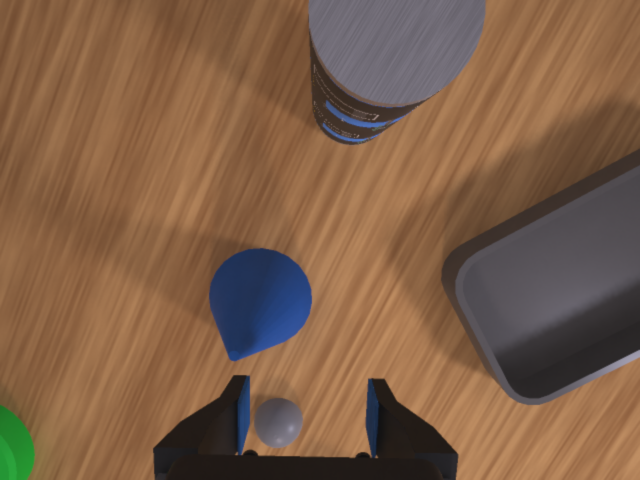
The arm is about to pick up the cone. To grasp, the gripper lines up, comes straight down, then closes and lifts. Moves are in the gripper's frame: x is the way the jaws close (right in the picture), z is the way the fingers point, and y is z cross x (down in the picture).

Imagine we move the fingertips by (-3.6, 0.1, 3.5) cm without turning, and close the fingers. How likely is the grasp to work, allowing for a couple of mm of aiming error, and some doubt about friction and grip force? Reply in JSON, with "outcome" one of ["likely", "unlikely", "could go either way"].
{"outcome": "could go either way"}

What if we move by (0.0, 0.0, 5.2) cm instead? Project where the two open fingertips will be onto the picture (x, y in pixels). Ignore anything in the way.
(266, 346) and (354, 348)

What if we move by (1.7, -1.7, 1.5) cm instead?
(289, 349) and (397, 352)

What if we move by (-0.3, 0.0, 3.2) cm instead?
(256, 363) and (353, 365)

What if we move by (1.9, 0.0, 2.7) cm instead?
(294, 369) and (394, 372)

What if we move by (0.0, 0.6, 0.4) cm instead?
(251, 406) and (364, 409)

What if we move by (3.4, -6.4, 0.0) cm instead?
(329, 263) and (453, 267)

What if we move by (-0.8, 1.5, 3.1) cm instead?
(246, 390) and (342, 392)
